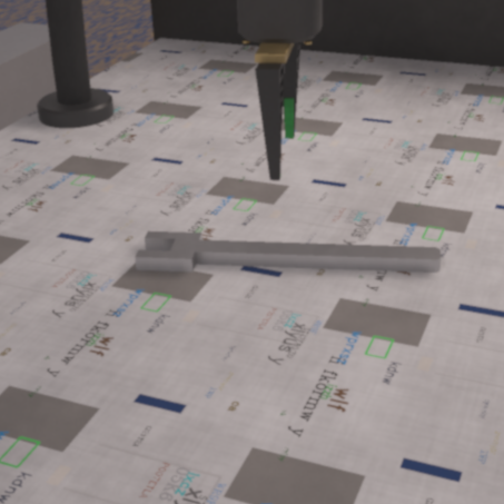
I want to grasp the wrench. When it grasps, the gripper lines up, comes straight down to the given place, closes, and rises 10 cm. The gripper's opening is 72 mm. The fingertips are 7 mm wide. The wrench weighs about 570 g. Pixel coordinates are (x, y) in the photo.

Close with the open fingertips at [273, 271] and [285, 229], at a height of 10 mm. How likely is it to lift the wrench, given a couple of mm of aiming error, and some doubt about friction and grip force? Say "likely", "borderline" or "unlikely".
borderline
